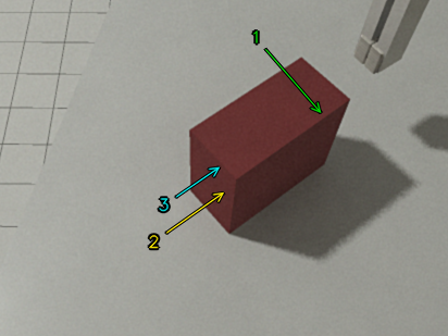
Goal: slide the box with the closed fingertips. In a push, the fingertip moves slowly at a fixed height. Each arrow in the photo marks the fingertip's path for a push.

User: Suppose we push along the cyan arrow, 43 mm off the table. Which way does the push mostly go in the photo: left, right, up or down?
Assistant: right

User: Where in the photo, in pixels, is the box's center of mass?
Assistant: (263, 148)

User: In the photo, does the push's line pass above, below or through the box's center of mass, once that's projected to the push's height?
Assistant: Through it

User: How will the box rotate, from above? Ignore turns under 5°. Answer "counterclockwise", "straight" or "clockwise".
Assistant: straight
